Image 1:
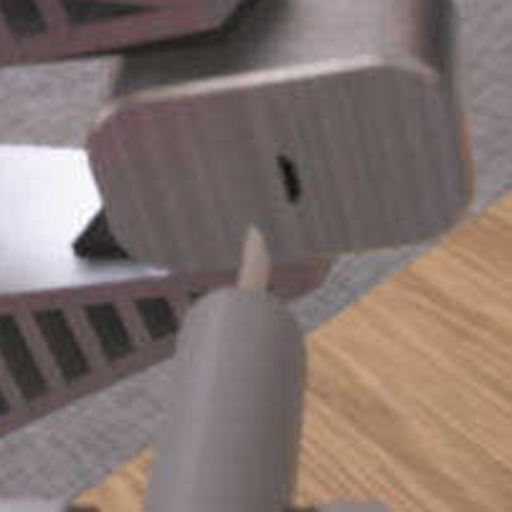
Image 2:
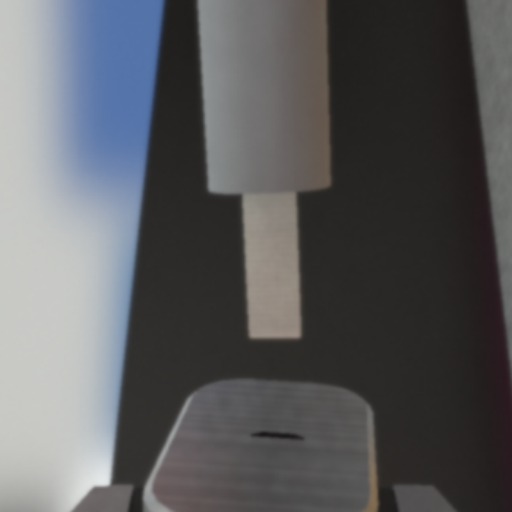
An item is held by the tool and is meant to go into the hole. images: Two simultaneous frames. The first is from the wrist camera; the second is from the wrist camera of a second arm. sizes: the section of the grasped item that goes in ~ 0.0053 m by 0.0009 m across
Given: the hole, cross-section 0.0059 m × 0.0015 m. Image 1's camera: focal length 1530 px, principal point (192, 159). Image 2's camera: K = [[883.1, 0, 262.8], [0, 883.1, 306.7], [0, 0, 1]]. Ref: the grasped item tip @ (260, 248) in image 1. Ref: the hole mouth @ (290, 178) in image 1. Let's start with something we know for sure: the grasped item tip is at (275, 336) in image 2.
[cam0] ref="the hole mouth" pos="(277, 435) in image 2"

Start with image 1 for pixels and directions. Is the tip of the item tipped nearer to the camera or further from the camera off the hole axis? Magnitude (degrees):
Further, 5°
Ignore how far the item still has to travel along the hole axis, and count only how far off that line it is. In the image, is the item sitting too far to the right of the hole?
No
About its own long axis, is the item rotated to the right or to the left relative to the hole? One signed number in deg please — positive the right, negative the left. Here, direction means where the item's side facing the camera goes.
0
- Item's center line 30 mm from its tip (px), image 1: (225, 464)
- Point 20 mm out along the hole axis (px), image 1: (271, 308)
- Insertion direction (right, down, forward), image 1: [0.13, -0.55, 0.82]
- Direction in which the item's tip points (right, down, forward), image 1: [0.12, -0.48, 0.87]
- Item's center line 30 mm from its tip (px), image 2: (263, 32)
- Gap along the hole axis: 11.7 mm
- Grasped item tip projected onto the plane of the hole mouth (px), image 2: (271, 441)
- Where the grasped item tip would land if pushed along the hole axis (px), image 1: (272, 176)
